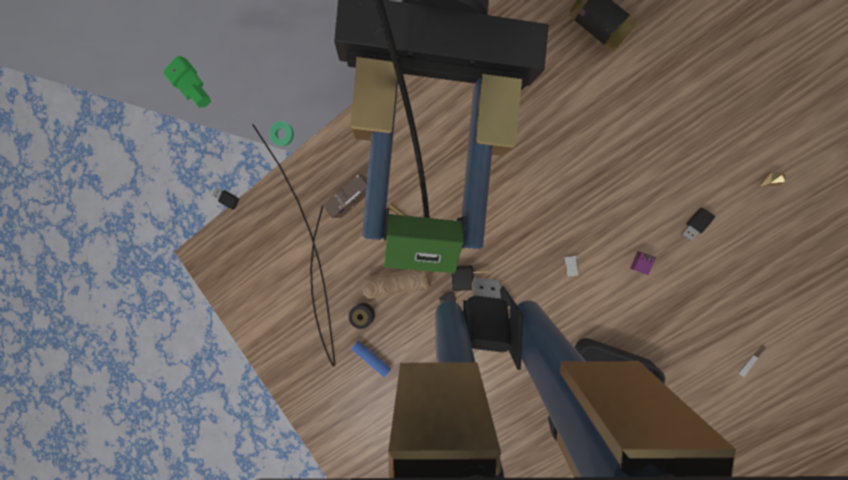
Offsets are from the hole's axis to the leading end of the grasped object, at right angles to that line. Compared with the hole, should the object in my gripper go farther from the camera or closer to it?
It should go farther from the camera.
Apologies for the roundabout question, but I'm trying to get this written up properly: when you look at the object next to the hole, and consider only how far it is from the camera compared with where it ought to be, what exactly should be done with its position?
Move it farther from the camera
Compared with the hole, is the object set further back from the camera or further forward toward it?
Further forward
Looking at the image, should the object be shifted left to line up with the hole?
Yes
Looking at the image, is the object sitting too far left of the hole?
No
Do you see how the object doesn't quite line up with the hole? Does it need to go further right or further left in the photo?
It needs to go further left.
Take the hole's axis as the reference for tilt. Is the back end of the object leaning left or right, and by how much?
Left, 3°
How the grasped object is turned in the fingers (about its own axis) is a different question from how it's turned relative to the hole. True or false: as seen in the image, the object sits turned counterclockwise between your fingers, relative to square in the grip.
False
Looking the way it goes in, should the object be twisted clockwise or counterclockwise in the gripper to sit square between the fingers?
It should be twisted counterclockwise in the gripper.
